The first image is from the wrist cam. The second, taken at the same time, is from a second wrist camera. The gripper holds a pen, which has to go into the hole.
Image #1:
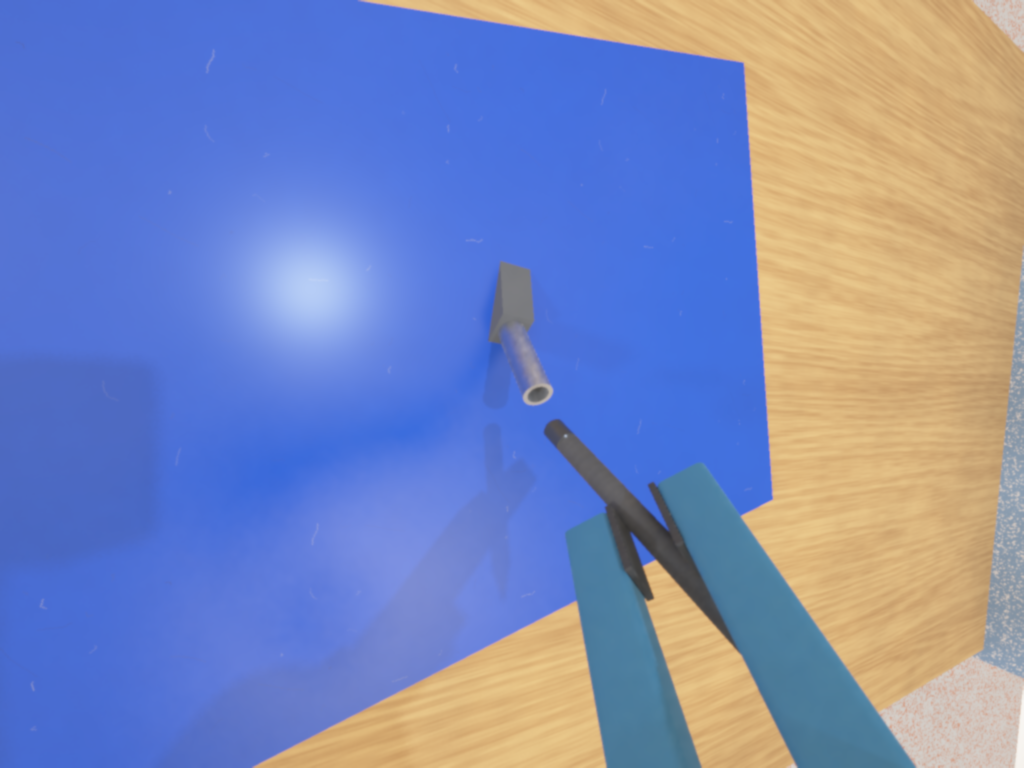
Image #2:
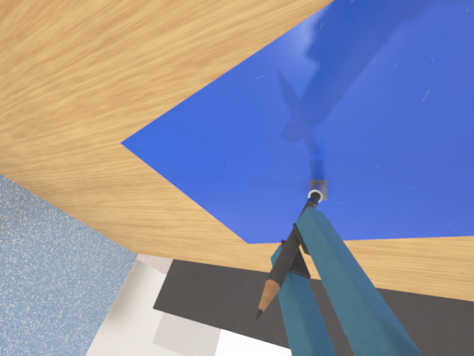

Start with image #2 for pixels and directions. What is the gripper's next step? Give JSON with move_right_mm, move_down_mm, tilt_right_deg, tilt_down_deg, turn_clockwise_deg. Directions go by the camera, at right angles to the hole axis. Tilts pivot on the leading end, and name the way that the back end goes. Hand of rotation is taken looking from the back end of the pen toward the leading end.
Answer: {"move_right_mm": 0.5, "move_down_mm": 0.4, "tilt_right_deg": 7, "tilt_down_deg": -15, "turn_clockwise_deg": 0}
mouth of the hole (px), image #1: (538, 394)
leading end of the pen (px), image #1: (551, 426)
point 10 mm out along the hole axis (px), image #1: (546, 415)
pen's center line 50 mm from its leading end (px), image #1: (651, 534)
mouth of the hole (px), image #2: (315, 196)
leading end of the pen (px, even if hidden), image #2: (313, 200)
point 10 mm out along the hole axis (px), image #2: (314, 199)
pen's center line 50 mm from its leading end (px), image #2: (293, 241)
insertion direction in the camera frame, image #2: [0.39, -0.16, 0.91]
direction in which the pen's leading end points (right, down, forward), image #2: [0.49, -0.39, 0.78]
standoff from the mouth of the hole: 14.7 mm
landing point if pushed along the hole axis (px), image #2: (314, 196)
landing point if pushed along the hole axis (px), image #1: (538, 395)
